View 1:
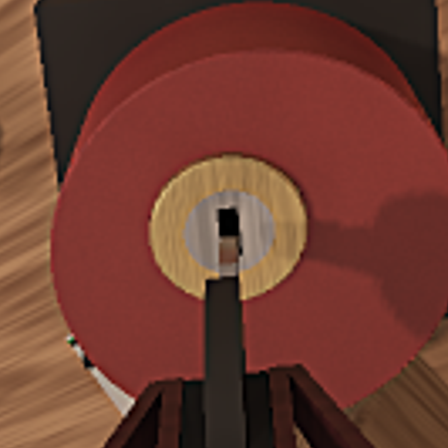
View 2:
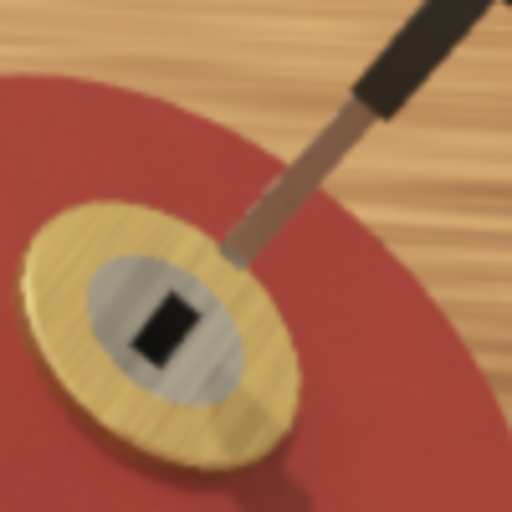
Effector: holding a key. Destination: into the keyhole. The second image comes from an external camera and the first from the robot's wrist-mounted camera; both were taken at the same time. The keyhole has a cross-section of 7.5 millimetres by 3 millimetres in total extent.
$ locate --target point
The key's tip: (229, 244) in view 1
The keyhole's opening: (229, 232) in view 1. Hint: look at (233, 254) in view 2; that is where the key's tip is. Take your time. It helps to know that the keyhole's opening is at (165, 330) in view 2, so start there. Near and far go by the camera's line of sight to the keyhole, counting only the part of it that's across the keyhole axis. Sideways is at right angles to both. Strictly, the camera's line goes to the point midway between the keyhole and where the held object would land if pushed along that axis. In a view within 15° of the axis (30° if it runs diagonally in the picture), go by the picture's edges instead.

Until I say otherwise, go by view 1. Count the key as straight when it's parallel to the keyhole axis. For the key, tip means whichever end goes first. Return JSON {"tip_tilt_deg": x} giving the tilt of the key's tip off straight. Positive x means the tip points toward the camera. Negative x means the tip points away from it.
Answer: {"tip_tilt_deg": -3}
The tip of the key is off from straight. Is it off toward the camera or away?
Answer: away
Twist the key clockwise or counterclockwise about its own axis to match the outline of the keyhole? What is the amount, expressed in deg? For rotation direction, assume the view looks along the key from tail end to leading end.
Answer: counterclockwise, 2 degrees
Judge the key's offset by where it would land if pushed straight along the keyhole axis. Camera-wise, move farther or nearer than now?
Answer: Farther
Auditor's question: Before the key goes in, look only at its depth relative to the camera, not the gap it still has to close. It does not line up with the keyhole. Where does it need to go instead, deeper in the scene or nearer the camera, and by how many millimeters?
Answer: Deeper in the scene, 3 mm
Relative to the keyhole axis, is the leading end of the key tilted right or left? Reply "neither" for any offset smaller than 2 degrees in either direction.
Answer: neither
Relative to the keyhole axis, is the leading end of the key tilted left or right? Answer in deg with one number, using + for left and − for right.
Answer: -1
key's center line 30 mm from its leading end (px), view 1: (229, 389)
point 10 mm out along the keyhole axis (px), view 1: (230, 272)
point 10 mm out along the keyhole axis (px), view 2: (236, 253)
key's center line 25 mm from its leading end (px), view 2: (423, 40)
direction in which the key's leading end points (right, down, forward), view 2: [-0.41, 0.66, 0.63]
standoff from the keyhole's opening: 8 mm
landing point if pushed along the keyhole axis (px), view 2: (180, 312)
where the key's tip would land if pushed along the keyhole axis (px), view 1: (228, 216)
